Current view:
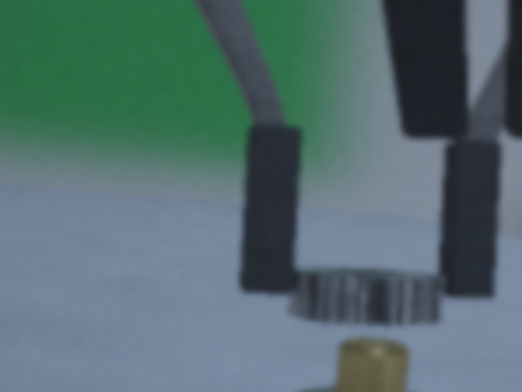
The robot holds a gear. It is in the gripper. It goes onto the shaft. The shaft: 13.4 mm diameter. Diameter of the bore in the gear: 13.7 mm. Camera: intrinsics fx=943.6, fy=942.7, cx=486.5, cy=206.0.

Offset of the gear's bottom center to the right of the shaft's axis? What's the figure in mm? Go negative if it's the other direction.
-2

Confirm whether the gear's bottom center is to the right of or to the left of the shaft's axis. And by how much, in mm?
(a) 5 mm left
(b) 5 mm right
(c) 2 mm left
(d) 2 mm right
c

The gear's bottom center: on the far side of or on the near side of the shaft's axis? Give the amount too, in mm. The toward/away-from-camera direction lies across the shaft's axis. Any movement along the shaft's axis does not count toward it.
Hard to tell from this view: somewhere between 4 mm to the near side and 11 mm to the far side. I'd look again from closer, or from another side.

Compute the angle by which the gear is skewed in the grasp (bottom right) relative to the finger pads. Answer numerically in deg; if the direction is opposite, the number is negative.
0
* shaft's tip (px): (375, 342)
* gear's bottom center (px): (366, 317)
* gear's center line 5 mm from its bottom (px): (367, 289)
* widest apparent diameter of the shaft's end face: 60 px
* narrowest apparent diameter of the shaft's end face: 11 px
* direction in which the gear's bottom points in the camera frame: [-0.05, 1.00, -0.01]
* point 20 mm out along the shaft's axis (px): (386, 234)
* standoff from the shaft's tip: 5 mm
